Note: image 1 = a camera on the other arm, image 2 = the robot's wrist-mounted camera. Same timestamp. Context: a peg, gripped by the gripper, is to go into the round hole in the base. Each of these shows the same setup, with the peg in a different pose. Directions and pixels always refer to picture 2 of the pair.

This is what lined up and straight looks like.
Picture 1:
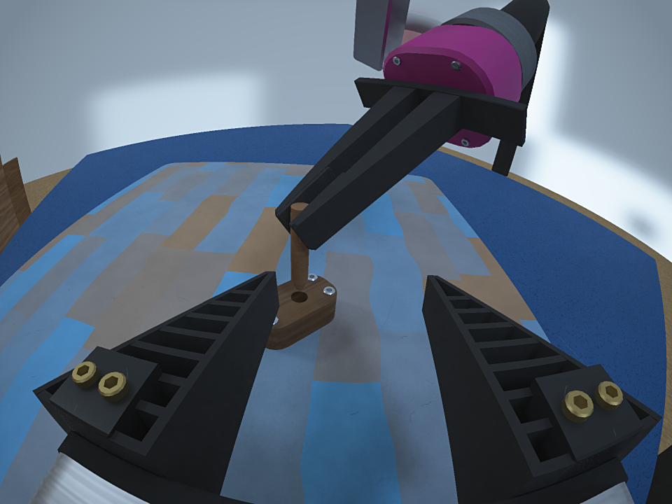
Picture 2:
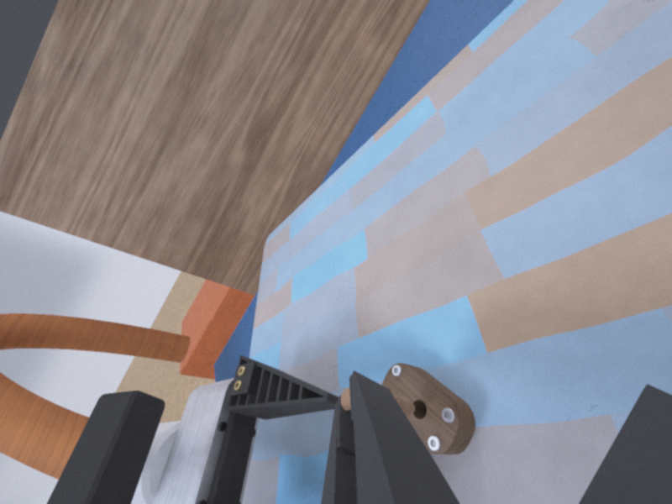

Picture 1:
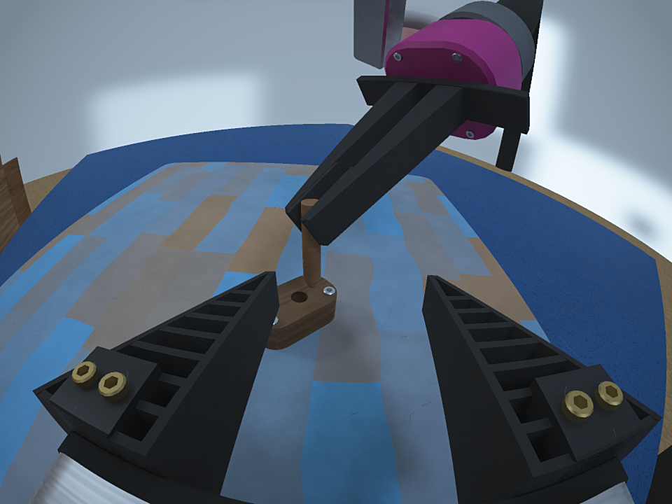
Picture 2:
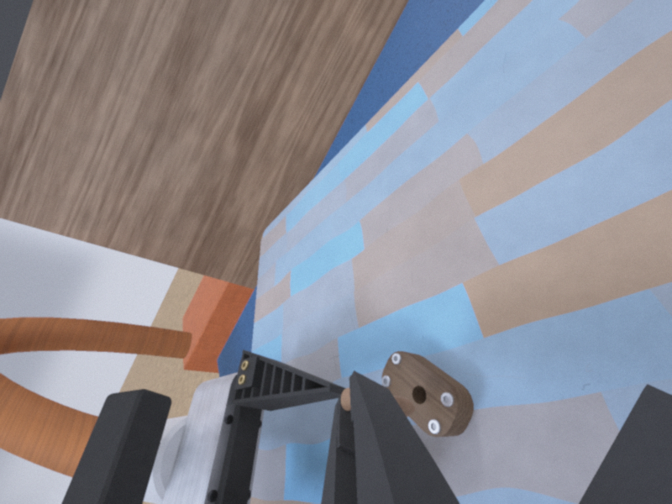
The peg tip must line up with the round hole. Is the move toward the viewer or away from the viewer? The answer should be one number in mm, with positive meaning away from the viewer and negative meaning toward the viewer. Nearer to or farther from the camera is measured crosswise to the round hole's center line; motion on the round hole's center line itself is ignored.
+1
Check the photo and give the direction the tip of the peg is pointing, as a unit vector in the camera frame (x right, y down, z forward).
[0.75, 0.38, 0.55]
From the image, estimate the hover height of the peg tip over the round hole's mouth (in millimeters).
7 mm

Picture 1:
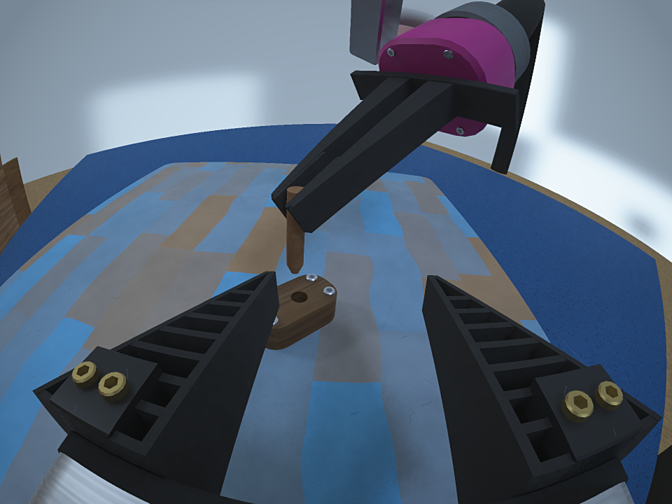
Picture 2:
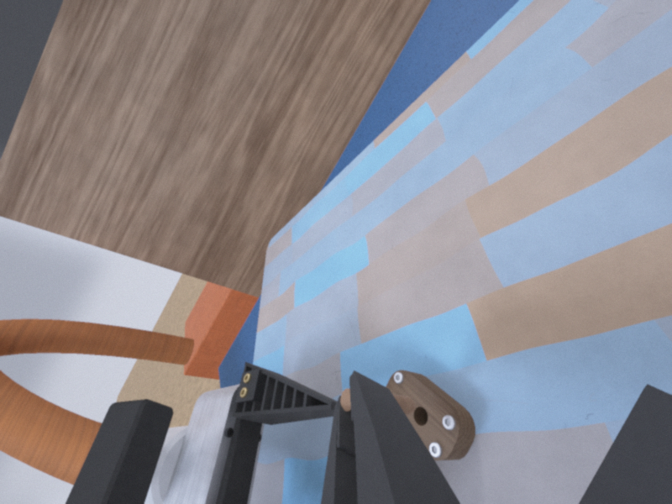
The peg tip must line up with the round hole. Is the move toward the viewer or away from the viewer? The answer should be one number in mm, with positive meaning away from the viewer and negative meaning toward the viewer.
+4
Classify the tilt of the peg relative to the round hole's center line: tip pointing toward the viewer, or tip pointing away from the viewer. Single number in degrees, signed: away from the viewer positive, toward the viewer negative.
-1
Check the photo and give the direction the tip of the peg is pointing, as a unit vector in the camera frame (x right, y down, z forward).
[0.77, 0.35, 0.54]
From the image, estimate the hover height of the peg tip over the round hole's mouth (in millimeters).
11 mm

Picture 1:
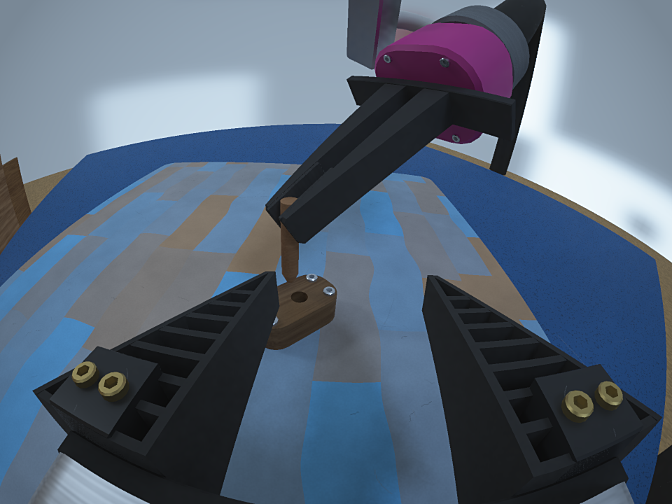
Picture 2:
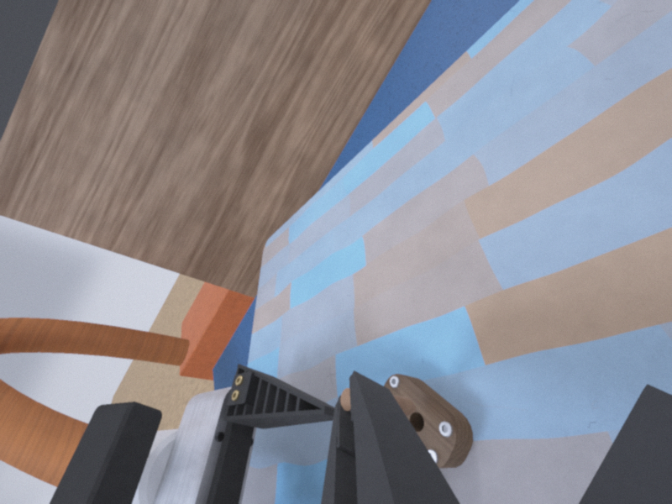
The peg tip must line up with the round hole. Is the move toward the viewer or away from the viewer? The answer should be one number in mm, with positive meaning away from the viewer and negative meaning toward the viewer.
+2
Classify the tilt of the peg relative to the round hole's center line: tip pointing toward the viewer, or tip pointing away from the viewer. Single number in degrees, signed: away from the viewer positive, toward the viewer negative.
-1
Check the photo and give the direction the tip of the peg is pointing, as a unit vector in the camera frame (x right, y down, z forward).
[0.76, 0.37, 0.54]
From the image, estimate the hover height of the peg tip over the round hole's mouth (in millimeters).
6 mm

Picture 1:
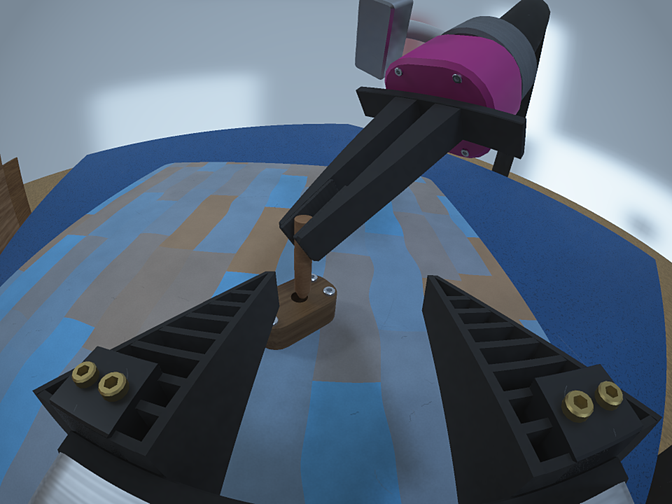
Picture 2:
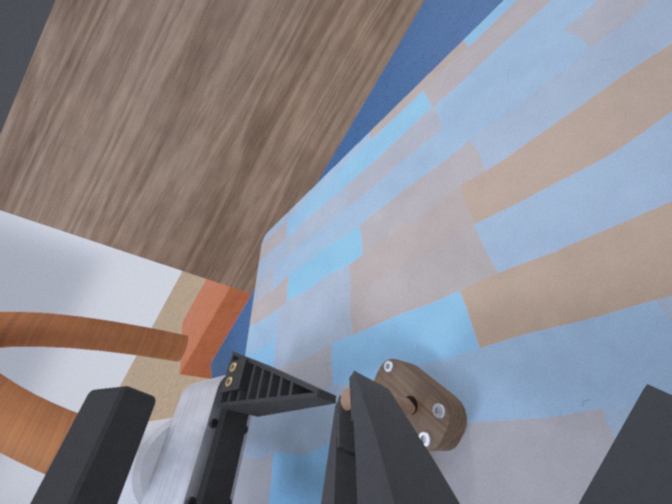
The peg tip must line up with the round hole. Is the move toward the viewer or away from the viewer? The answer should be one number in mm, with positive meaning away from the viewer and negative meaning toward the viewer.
+1
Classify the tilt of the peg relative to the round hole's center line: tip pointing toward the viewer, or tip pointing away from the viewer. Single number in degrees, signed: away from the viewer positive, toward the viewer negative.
0
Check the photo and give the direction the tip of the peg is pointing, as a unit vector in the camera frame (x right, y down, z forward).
[0.75, 0.38, 0.54]
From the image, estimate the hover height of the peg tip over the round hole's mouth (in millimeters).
0 mm
